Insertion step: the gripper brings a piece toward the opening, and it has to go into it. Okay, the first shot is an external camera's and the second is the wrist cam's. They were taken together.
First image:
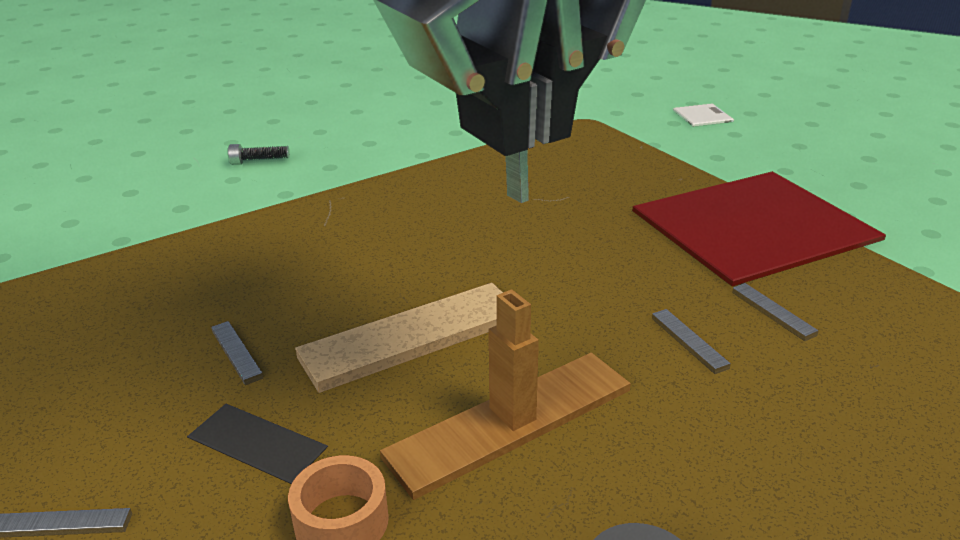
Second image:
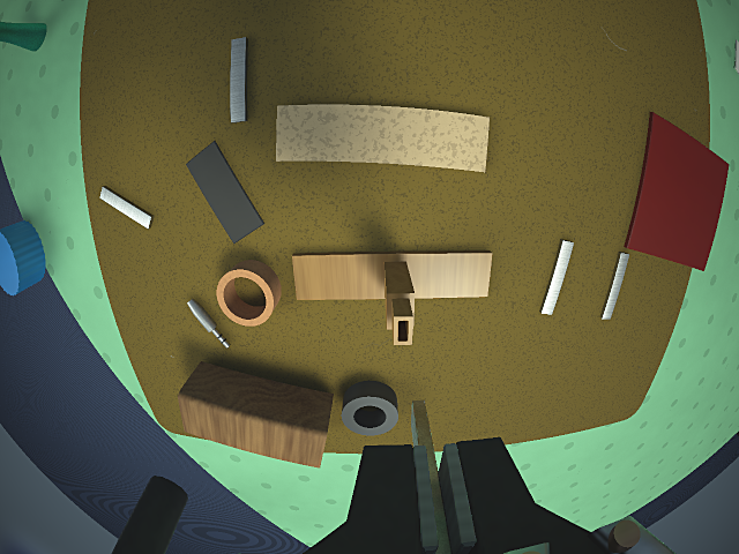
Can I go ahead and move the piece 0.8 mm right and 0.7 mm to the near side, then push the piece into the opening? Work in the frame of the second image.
No. That move goes the wrong way. Swing the piece's rear end 4 deg to the far side, pivoting on its tip. Shift the piece 0.8 mm left and 0.7 mm to the near side. Then guide it straight in.
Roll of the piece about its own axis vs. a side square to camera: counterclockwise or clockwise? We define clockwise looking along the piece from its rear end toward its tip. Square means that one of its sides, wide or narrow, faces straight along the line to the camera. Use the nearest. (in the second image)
Clockwise
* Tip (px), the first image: (517, 197)
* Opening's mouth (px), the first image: (513, 299)
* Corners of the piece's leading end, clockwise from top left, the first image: (506, 195), (514, 192), (529, 200), (521, 203)
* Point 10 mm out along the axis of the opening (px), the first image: (513, 274)
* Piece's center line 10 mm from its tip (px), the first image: (516, 167)
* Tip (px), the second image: (417, 412)
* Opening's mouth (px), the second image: (403, 331)
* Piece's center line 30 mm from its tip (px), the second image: (433, 517)
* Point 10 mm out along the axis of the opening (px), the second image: (405, 347)
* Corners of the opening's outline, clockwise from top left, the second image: (398, 321), (408, 320), (407, 341), (398, 341)
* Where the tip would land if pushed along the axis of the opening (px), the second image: (405, 332)
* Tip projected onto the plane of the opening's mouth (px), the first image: (516, 299)
